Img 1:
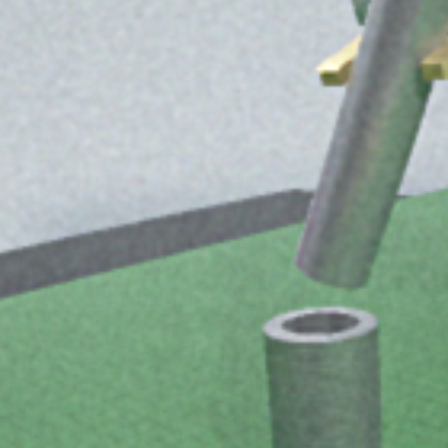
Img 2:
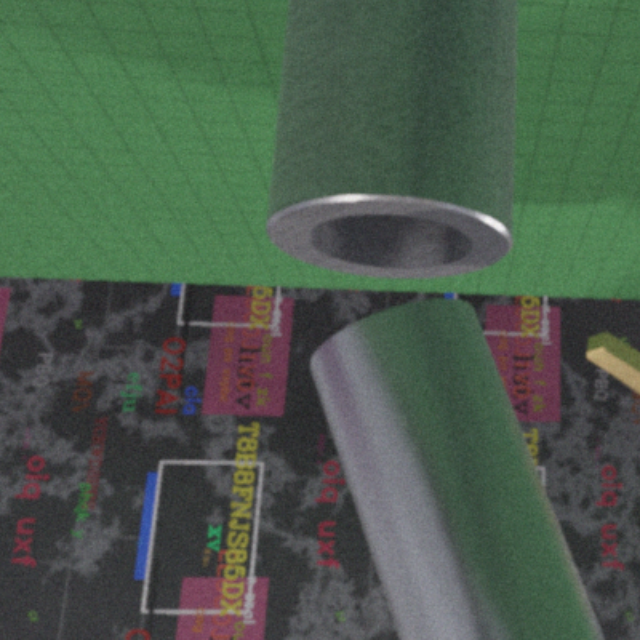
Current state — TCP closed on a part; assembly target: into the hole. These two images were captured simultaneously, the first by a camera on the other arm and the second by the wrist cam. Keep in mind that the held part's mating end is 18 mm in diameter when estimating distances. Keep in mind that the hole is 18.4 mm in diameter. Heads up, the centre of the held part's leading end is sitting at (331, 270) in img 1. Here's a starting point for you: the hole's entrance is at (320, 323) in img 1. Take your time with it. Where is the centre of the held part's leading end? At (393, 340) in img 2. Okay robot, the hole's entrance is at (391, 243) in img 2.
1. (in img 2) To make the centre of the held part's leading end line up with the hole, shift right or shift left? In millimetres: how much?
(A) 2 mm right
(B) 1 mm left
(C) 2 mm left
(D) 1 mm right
B
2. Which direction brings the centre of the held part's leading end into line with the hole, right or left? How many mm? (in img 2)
Left, 1 mm
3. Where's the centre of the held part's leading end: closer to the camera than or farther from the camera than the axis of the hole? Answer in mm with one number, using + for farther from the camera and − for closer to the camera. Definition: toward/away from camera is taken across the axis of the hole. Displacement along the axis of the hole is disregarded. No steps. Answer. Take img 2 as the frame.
-4
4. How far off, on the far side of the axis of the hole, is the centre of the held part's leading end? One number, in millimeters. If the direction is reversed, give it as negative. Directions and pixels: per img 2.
-4
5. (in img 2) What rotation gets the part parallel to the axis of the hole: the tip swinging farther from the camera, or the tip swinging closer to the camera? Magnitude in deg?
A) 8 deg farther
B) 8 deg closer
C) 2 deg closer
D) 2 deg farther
B
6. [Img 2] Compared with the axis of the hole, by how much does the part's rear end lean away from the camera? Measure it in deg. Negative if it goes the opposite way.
-8
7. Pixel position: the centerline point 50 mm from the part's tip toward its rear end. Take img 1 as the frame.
(395, 65)
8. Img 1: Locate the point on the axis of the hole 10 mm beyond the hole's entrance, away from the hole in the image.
(317, 281)
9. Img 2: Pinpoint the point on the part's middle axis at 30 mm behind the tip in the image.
(493, 615)
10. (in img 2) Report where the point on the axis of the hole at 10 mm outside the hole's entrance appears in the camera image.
(386, 329)
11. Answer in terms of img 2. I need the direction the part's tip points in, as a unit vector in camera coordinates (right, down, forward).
[-0.38, -0.86, 0.35]
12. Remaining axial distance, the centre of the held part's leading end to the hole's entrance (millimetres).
12 mm
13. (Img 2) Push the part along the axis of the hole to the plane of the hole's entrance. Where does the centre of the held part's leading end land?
(400, 233)
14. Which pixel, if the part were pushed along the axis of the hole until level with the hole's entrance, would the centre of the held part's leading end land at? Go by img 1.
(334, 320)
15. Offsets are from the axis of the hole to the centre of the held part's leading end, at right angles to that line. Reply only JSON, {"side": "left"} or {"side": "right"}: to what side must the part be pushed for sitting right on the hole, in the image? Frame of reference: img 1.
{"side": "left"}
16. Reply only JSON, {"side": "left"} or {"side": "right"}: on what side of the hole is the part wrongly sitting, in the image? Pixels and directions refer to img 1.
{"side": "right"}
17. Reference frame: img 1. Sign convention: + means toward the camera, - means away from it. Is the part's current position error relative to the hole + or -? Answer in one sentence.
The error is -.
